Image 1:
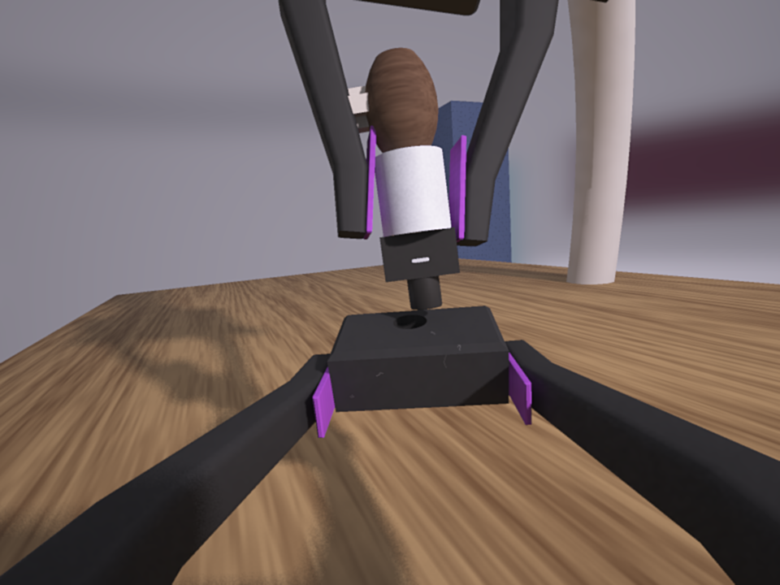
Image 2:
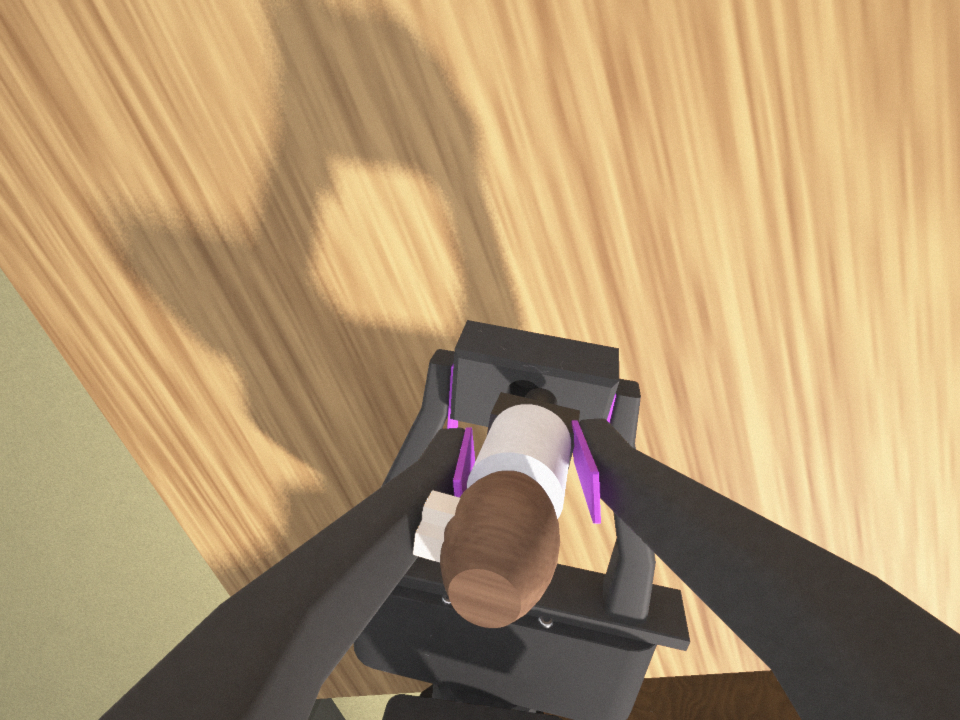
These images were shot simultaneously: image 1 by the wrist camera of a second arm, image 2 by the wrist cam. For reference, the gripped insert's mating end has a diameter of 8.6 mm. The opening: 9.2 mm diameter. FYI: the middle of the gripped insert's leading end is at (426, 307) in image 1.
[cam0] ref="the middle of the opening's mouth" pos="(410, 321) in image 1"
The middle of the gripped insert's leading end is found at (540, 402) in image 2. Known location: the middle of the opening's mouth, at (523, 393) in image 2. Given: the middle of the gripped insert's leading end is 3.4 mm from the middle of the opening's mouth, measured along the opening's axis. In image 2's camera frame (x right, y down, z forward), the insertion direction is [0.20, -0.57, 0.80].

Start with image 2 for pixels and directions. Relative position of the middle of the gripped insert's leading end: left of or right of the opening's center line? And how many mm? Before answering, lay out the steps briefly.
Leading end at (540, 402), opening at (523, 393)
Gap along the axis ≈ 3.4 mm
Pushed straight in, it lands at (542, 394)
Its miss has a component of 18.1 px right
Scale that way ≈ 3.86 px/mm
Offset = 18.1 / 3.86 = 4.7 mm
Answer: right, 4.7 mm
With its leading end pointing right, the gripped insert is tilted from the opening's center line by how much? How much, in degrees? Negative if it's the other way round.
3
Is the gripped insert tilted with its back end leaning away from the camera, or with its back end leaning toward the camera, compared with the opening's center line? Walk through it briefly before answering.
If it were straight, the gripped insert would be seen about 41° from end-on
It's seen about 26° from end-on
Its back end leans 41 - 26 = 15° toward the camera, so its leading end points away from the camera
Answer: toward
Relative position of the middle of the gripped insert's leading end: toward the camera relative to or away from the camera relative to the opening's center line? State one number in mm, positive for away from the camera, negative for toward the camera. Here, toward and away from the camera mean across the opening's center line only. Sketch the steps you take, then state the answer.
Image 2: leading end at (540, 402), opening at (523, 393)
Image 1: leading end at (426, 307), opening at (410, 321)
Let g be the gap along the axis, d the offset away from image 2's camera, and s the offset to the right in image 2
s ≈ 4.7 mm
In image 2 it looks 1.3 mm out along the axis: 0.64 g + 0.77 d - 0.02 s = 1.3
In image 1 it looks 3.5 mm out along the axis: 0.91 g - 0.42 d - 0.02 s = 3.5
Solving: g = 3.5 mm, d = -1.1 mm
Answer: -1.1
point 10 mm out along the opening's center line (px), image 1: (406, 286)
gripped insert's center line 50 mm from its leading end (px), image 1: (402, 115)
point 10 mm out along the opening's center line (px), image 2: (518, 419)
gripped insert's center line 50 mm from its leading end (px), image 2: (503, 532)
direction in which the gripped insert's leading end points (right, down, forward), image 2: [0.23, -0.34, 0.91]
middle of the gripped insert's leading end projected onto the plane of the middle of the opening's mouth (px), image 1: (427, 318)
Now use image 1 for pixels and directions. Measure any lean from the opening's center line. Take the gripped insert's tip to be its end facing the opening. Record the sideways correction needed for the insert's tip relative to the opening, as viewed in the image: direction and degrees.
Left, 3°
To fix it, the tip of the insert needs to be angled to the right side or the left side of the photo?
It needs to be angled to the left side.
